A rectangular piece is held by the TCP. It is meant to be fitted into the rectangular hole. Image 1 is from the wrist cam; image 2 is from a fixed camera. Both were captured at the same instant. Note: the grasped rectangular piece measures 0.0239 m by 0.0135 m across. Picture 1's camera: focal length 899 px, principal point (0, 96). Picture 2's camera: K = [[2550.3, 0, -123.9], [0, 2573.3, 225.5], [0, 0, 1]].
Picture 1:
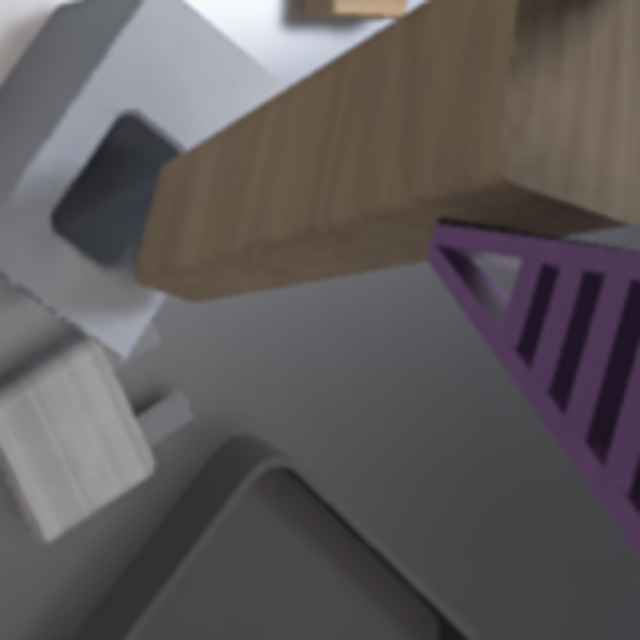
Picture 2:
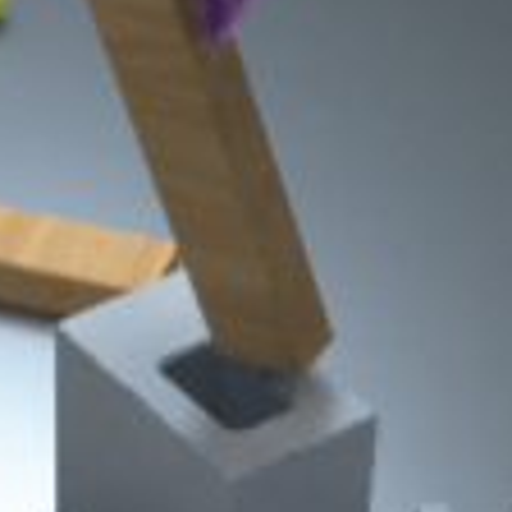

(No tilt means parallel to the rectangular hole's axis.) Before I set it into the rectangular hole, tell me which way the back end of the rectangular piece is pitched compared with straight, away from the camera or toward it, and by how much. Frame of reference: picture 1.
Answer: Toward the camera by 11°

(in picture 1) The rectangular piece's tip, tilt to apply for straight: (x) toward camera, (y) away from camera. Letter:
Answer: x

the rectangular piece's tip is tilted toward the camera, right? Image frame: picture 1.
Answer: no

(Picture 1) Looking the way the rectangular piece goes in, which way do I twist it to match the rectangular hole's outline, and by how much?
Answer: Clockwise, 15°

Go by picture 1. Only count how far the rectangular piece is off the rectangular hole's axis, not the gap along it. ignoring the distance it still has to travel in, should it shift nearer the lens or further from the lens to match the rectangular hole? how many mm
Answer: nearer the lens, 11.8 mm

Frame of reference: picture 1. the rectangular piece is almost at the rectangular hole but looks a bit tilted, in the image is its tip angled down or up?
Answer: its tip is angled down.

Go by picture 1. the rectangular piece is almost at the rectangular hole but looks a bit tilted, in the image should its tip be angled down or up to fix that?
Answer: its tip should be angled up.

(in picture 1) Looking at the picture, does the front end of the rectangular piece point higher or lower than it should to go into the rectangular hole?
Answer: lower

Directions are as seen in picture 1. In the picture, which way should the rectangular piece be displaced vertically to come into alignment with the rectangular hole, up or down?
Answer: Up

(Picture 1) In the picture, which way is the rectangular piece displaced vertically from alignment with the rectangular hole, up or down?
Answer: Down
